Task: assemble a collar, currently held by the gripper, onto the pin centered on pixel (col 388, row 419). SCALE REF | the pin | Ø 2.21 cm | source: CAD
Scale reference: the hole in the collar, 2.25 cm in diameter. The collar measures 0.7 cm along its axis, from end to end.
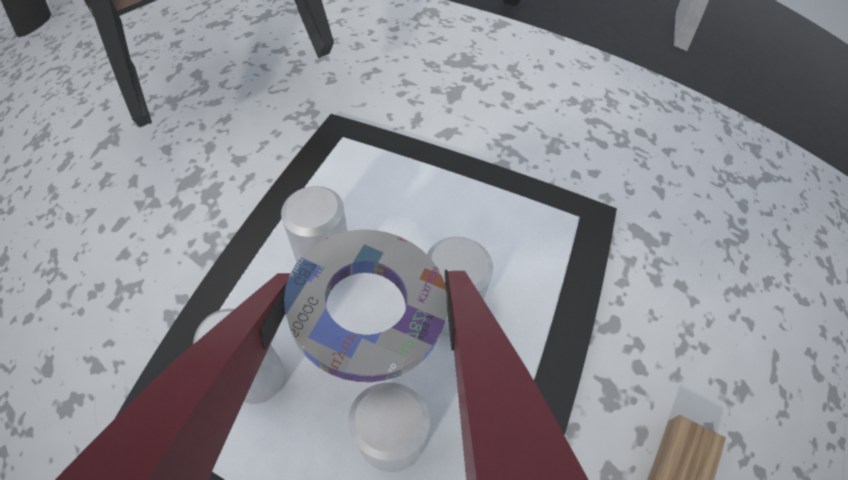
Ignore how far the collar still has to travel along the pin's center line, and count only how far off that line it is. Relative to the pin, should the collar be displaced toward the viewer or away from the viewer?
Toward the viewer

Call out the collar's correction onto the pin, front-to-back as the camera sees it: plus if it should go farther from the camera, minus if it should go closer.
-32 mm

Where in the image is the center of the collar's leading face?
(365, 307)

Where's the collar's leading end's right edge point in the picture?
(442, 299)

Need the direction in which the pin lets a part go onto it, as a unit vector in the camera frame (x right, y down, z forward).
[-0.04, 0.56, 0.82]

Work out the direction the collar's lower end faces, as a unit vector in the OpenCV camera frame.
[-0.13, 0.57, 0.81]

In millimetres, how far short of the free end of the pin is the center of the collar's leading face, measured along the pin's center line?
Hard to tell when looking along the axis: about 0 to 10 mm. A look from the side would help.

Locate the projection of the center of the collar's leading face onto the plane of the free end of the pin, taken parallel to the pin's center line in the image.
(367, 314)

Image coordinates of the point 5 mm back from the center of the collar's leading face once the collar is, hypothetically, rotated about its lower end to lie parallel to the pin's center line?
(364, 299)
